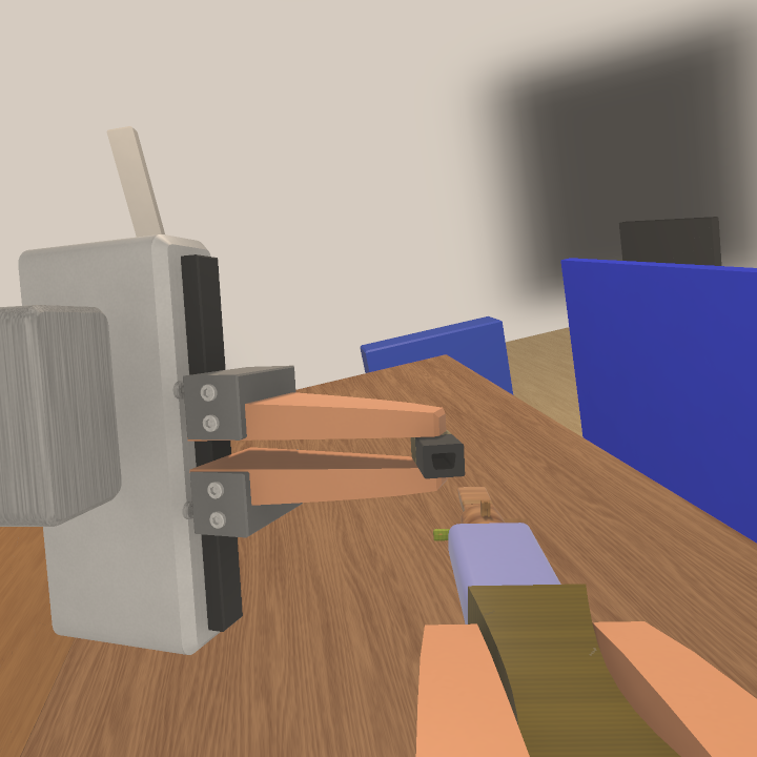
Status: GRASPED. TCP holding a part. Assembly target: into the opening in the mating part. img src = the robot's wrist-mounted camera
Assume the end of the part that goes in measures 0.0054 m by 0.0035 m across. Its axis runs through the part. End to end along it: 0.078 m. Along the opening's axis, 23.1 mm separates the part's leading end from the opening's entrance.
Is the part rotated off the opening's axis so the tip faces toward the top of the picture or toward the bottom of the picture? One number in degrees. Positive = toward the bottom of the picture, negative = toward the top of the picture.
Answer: -6

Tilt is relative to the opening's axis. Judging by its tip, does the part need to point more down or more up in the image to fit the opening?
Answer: down

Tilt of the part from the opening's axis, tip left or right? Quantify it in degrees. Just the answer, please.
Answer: 4 degrees right

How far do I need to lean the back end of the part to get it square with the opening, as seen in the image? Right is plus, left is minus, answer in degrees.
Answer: 4°

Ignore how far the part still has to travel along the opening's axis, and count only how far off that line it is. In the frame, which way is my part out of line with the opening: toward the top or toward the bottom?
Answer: bottom

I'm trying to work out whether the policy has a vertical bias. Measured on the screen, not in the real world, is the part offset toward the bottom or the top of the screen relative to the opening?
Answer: Bottom
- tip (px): (471, 493)
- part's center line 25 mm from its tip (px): (492, 550)
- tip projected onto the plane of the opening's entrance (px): (449, 468)
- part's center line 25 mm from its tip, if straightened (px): (504, 534)
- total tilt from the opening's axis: 7 degrees
